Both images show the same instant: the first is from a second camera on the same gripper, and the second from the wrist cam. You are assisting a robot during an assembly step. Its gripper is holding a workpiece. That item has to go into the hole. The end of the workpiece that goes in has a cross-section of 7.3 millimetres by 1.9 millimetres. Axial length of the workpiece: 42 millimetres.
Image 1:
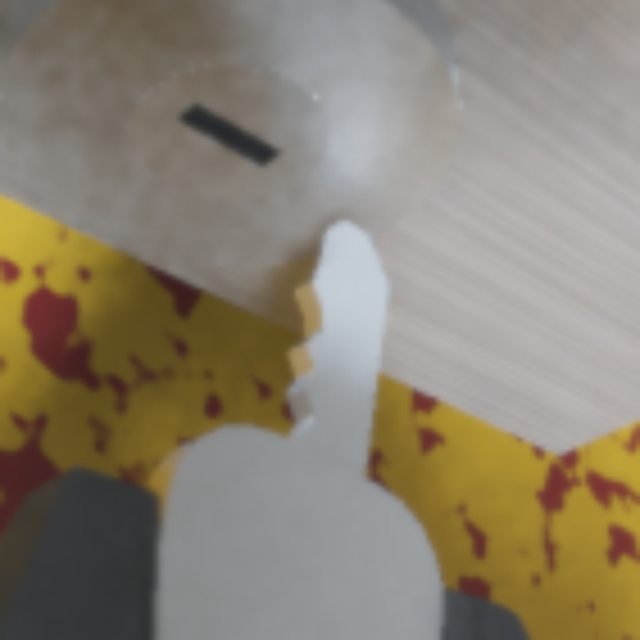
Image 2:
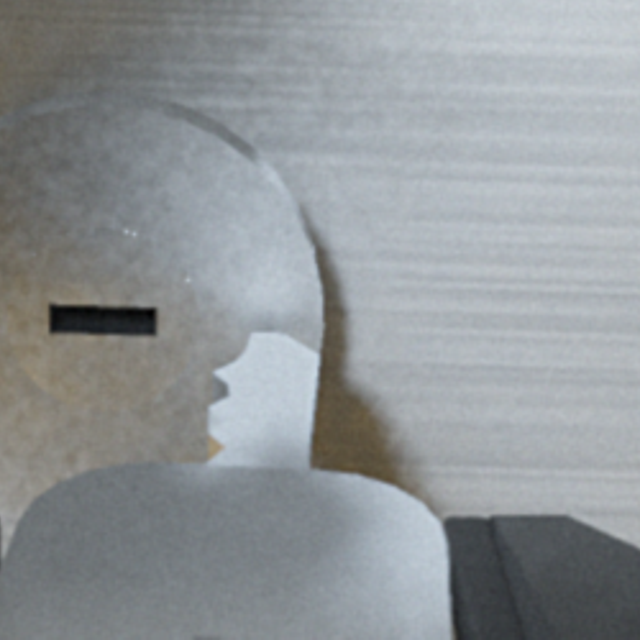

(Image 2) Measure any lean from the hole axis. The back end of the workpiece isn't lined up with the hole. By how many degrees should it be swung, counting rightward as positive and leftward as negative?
+5.6°
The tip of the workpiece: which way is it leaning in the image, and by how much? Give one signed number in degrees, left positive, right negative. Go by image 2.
-5.6°
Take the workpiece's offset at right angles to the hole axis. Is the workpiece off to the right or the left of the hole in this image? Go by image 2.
The right
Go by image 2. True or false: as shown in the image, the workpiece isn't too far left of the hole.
True
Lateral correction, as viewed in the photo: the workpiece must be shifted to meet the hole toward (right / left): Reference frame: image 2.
Left
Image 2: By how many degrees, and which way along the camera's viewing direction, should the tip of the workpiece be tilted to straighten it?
5.6° away from the camera
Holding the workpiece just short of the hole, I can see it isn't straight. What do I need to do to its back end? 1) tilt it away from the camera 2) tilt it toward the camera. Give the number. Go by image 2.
2
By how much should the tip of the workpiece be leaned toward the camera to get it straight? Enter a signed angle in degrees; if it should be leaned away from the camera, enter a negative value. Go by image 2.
-5.6°
